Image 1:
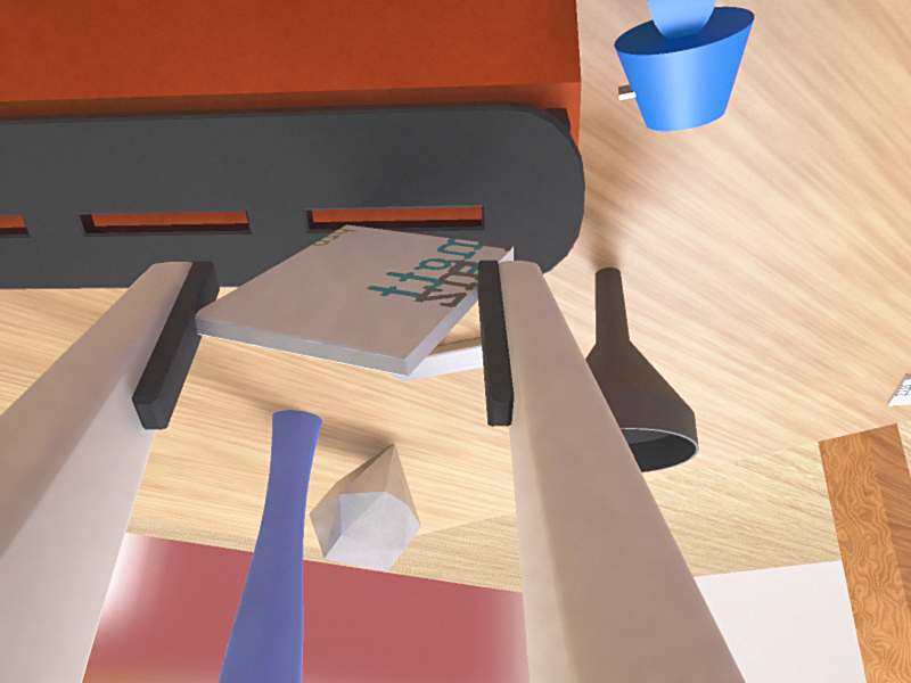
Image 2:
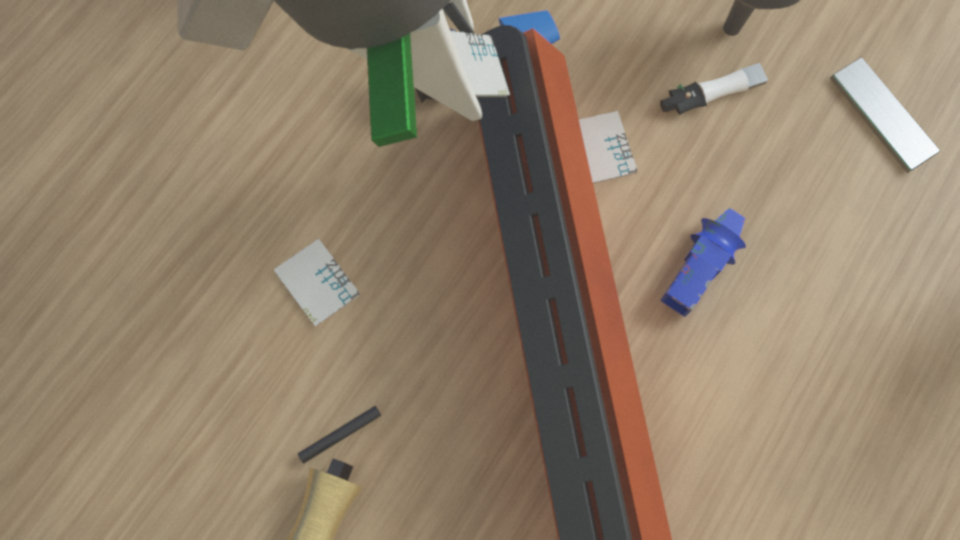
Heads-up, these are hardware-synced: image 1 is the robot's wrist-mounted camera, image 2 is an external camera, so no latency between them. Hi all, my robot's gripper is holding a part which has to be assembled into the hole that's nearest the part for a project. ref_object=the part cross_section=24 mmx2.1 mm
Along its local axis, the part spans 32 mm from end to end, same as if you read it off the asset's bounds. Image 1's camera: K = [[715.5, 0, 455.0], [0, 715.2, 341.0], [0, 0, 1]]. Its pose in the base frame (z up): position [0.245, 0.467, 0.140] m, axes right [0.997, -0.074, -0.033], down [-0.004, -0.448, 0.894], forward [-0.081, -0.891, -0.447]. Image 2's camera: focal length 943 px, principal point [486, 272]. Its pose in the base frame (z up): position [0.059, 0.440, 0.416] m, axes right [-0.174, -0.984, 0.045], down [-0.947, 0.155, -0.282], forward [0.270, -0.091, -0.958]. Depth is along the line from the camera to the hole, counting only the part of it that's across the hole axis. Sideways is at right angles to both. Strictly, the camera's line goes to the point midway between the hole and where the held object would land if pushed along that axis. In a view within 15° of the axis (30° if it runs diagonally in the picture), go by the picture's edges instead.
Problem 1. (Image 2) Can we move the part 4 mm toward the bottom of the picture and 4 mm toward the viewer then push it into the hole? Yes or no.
No. Swing the part's tail end 15° toward the top of the picture and 11° away from the viewer, pivoting on its leading end. Then make that move, and slide it straight in.
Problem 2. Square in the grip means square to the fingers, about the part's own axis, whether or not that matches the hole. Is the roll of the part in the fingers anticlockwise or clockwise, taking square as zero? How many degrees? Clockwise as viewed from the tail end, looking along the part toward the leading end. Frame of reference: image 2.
0°
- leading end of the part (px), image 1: [427, 242]
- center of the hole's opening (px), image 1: [393, 219]
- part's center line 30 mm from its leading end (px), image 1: [304, 336]
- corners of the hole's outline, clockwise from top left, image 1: [305, 211], [481, 207], [481, 227], [308, 230]
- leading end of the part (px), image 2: [498, 66]
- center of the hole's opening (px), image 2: [507, 85]
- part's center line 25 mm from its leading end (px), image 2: [466, 64]
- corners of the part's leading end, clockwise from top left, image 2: [486, 37], [491, 35], [509, 94], [505, 96]
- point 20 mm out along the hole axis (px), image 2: [483, 67]
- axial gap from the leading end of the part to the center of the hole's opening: 7 mm
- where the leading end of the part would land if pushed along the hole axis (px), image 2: [506, 72]
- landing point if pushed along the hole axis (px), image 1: [432, 222]
